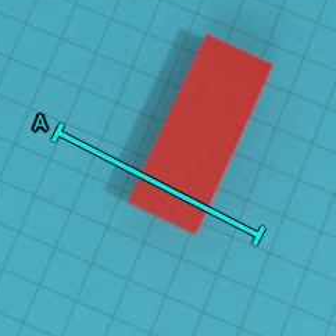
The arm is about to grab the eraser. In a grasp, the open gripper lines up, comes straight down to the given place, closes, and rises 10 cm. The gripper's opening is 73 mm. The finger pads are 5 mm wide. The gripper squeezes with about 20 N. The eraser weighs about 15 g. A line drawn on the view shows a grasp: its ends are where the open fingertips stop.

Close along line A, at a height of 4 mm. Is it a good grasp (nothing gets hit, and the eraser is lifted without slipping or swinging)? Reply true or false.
true
